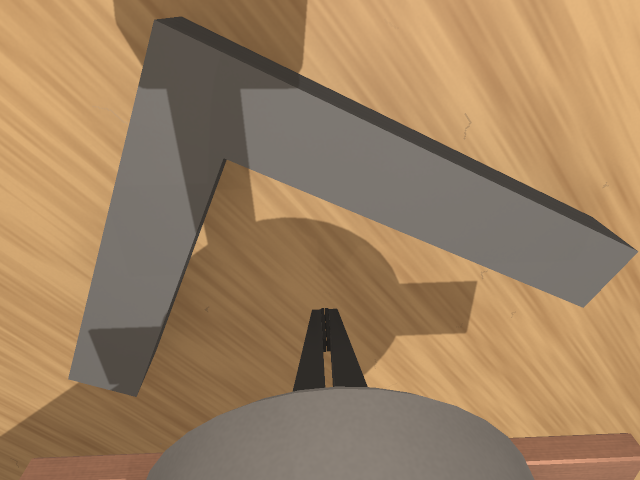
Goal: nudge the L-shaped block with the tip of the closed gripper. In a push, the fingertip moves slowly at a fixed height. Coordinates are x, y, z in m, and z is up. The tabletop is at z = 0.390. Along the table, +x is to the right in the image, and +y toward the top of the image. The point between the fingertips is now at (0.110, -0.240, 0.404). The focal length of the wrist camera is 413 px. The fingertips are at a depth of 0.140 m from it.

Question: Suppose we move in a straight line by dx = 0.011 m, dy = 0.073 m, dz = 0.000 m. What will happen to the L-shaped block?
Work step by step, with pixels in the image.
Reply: The push goes from (324, 314) to (370, 89).
In the image, it goes mostly up.
The center of mass is at (293, 214).
The push's line passes right of the center of mass.
Pushing up, right of the center of mass, turns it counterclockwise.
Answer: It slides, and turns counterclockwise by about 20° (seen from above).

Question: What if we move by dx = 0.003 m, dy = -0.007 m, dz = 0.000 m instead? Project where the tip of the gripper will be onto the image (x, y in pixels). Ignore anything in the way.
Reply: (332, 330)

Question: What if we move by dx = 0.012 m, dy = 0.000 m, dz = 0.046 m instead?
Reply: (383, 439)
